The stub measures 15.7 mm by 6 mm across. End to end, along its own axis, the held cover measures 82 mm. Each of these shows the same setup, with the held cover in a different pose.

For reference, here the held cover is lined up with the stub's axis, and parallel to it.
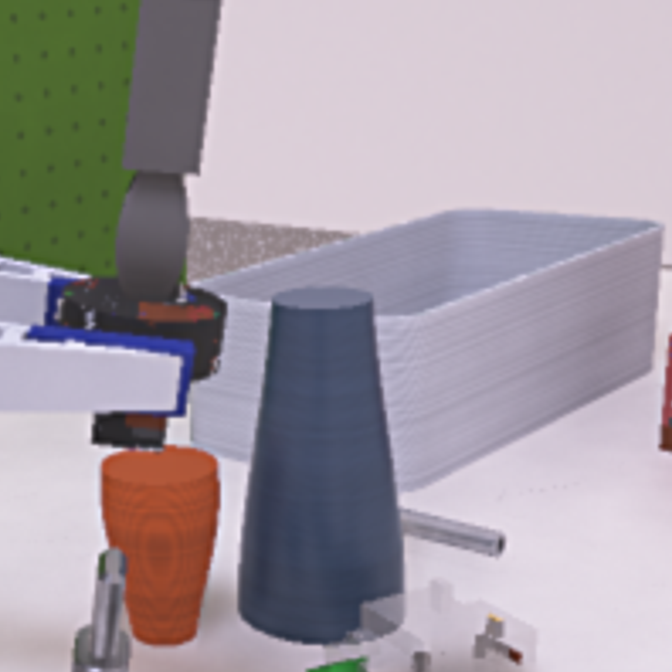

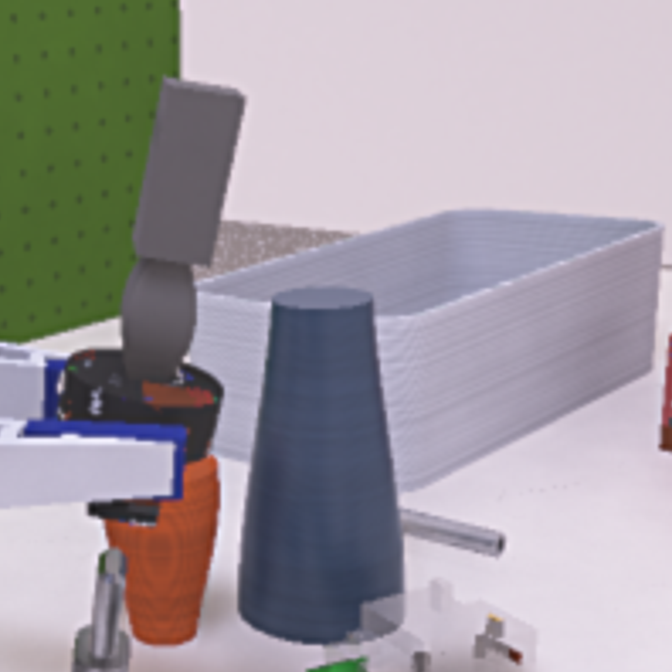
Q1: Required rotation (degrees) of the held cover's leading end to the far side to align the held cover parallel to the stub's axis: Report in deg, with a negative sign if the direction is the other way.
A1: 0
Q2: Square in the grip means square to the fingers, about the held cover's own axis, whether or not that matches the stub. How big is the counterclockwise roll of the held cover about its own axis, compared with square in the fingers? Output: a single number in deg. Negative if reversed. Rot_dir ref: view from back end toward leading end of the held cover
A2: 4
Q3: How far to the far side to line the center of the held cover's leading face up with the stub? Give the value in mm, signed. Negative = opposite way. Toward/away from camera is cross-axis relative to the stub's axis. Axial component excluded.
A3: -2.8
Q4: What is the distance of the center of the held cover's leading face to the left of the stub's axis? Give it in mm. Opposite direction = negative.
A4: 0.2

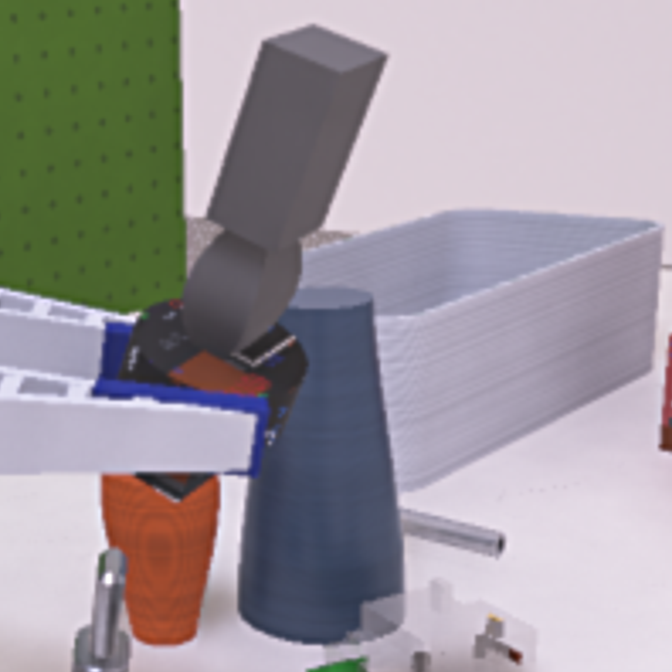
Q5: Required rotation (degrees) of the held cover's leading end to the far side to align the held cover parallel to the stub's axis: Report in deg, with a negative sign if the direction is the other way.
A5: -15
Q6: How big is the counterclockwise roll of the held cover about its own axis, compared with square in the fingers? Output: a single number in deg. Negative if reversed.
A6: -27
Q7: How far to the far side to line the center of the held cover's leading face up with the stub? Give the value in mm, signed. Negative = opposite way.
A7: 7.2
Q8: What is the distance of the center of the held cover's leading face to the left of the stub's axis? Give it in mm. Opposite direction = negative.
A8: -10.4
